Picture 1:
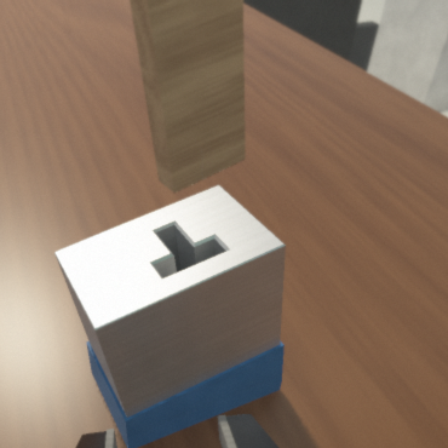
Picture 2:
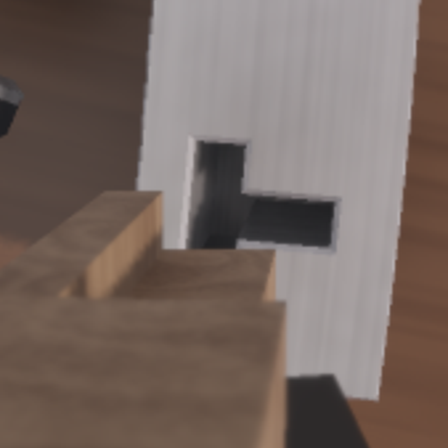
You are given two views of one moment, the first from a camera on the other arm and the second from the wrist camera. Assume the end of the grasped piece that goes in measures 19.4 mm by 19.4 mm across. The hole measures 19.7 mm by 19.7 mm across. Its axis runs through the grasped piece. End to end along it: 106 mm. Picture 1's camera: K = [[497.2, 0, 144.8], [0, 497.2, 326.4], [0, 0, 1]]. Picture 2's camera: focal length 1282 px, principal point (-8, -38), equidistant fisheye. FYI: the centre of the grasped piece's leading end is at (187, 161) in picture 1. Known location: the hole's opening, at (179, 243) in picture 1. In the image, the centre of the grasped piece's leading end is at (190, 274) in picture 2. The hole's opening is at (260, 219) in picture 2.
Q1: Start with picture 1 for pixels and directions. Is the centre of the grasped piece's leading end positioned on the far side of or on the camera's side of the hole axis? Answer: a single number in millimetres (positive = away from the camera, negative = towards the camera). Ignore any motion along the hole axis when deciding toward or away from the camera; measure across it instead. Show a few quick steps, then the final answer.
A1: Tip at (187, 161), hole at (179, 243)
Gap along the axis ≈ 28.1 mm
Pushed straight in, it lands at (197, 251)
Its miss has a component of 10.4 px towards the camera
Scale that way ≈ 2.28 px/mm
Offset = 10.4 / 2.28 = 4.6 mm
Answer: -4.6

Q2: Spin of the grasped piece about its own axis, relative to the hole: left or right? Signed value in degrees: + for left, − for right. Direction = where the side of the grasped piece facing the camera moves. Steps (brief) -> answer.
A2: Across its tip, its midline runs from (154, 176) to (218, 146)
Matched to the hole, that would run from (152, 174) to (220, 148)
So it's rolled about 6° right
Answer: -6

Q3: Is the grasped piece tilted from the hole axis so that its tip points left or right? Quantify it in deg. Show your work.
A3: Tip at (187, 161)
30 mm back along its center line: (171, 21)
If it were straight, that would be at (171, 21)
The difference has a component of 0.6 px right
At about 5.22 px/mm, that's 0.6 / 5.22 = 0.1 mm
Its back end leans asin(0.1 / 30) = 0° that way
Answer: 0 deg
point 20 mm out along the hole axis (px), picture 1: (170, 183)
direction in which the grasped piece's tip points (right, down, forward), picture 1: [0.16, 0.66, 0.74]
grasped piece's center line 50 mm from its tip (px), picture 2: (117, 401)
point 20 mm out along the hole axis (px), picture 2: (250, 244)
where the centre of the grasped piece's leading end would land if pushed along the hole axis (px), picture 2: (213, 234)
